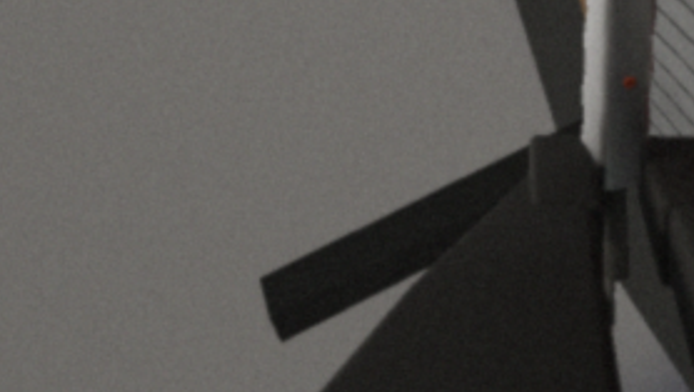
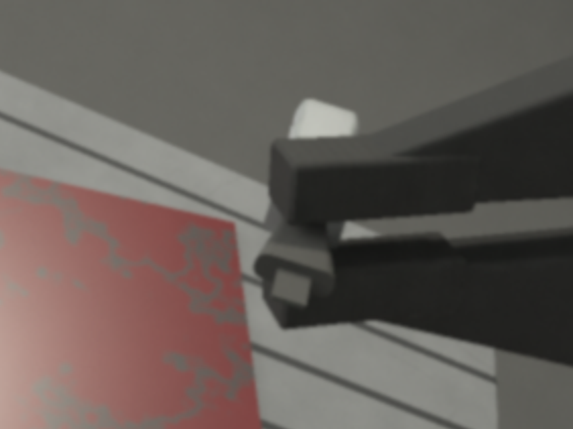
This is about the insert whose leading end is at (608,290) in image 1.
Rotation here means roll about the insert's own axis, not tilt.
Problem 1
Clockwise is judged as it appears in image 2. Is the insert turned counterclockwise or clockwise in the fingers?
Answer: Clockwise
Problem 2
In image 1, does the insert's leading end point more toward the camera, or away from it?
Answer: Away
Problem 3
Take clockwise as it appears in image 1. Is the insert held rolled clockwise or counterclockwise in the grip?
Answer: Counterclockwise
